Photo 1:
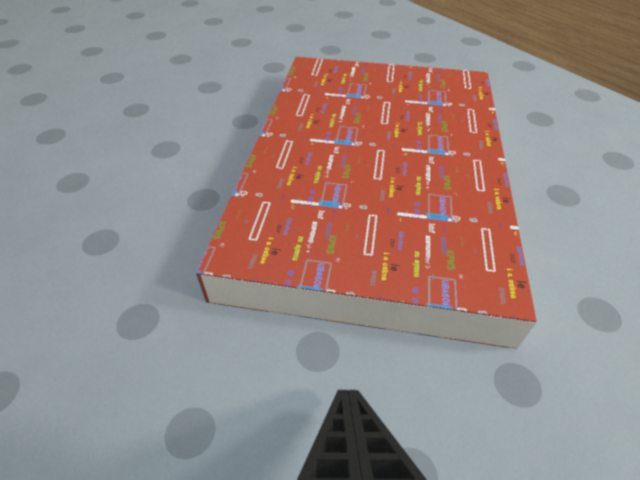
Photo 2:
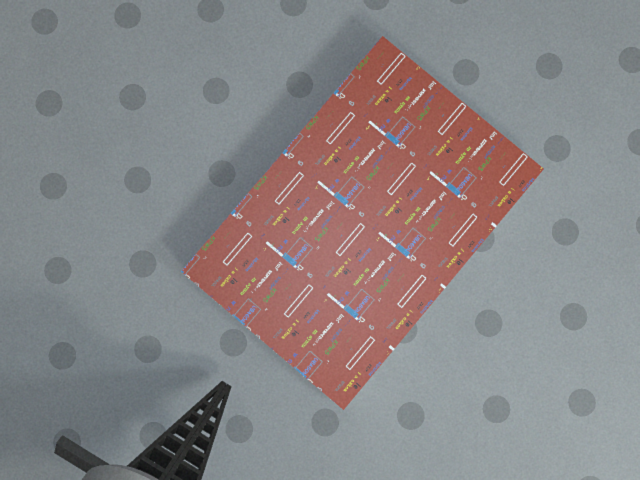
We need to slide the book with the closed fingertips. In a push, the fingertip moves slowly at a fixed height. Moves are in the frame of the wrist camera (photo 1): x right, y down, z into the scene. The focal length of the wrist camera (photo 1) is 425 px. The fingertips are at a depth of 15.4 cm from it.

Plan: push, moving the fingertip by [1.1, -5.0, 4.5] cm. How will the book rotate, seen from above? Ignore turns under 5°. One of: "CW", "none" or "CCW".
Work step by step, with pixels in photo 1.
The push goes from [347, 396] to [364, 254].
In photo 1, it goes mostly up.
The center of mass is at [376, 163].
The push's line passes through the center of mass.
Pushing up, through the center of mass, slides it with almost no turn.
Answer: none

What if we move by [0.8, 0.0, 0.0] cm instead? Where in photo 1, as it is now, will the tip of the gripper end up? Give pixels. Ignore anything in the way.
[370, 396]

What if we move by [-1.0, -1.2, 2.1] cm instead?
[320, 349]

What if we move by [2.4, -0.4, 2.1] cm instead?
[402, 368]

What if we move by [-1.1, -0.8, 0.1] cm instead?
[317, 372]

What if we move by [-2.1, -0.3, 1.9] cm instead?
[293, 372]
